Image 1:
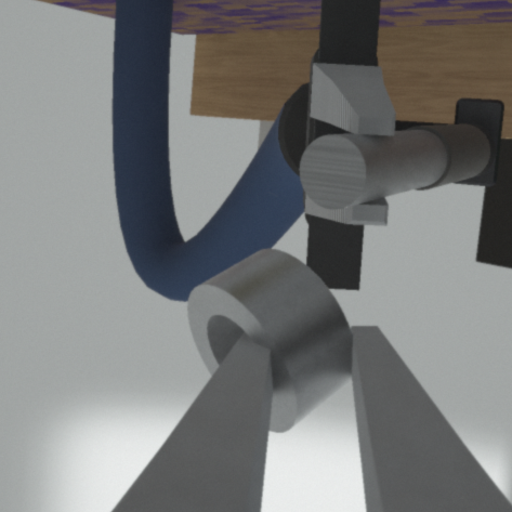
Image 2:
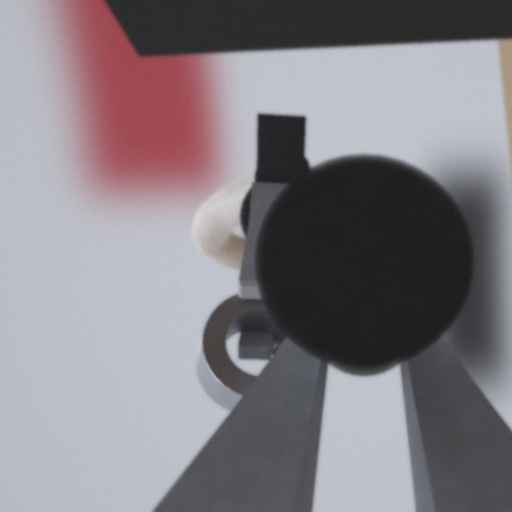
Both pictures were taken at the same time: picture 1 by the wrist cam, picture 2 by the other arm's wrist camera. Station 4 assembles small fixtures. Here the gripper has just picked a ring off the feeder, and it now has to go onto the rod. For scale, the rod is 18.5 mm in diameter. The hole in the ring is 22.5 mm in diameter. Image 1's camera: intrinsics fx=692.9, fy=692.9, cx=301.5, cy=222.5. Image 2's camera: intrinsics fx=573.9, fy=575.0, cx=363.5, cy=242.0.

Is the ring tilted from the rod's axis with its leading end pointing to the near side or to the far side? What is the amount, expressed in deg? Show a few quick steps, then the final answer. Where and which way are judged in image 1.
If it were straight, the ring would be seen about 34° from end-on
It's seen about 60° from end-on
Its rear end leans 60 - 34 = 26° to the far side, so its leading end points to the near side
So: 26° to the near side

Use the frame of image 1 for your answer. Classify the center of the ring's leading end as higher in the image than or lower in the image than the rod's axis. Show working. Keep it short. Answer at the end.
Leading end at (298, 319), rod at (331, 172)
Gap along the axis ≈ 16.1 mm
Pushed straight on, it lands at (329, 303)
Its miss has a component of 123.3 px toward the bottom of the picture
Scale that way ≈ 4.0 px/mm
Offset = 123.3 / 4.0 = 30.8 mm
So: Lower

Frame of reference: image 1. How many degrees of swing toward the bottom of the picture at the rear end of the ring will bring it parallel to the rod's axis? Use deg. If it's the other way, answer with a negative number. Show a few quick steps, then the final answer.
Leading end at (298, 319)
10 mm back along its center line: (266, 340)
If it were straight, that would be at (275, 330)
The difference has a component of 8.0 px toward the bottom of the picture
At about 4.48 px/mm, that's 8.0 / 4.48 = 1.8 mm
Its rear end leans asin(1.8 / 10) = 10° that way, so its leading end points toward the top of the picture
So: -10

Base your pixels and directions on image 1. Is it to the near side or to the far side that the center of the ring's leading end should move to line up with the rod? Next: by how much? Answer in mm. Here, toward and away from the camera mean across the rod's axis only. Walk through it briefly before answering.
Leading end at (298, 319), rod at (331, 172)
Gap along the axis ≈ 16.1 mm
Pushed straight on, it lands at (329, 303)
Its miss has a component of 44.0 px to the far side
Scale that way ≈ 3.5 px/mm
Offset = 44.0 / 3.5 = 12.6 mm
So: 12.6 mm to the near side
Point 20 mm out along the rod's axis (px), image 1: (290, 178)
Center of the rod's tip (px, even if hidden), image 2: (364, 343)
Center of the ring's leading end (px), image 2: (261, 341)
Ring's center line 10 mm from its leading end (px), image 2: (255, 352)
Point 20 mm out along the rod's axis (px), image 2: (364, 348)
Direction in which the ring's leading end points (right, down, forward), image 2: [0.34, -0.51, -0.79]
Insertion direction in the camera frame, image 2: [0.00, -0.24, -0.97]
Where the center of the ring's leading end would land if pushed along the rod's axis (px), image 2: (251, 337)

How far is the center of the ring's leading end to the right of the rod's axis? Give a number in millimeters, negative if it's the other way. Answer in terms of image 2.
-33.3

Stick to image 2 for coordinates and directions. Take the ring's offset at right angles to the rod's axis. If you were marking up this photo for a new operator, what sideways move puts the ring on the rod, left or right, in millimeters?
Right, 33.3 mm
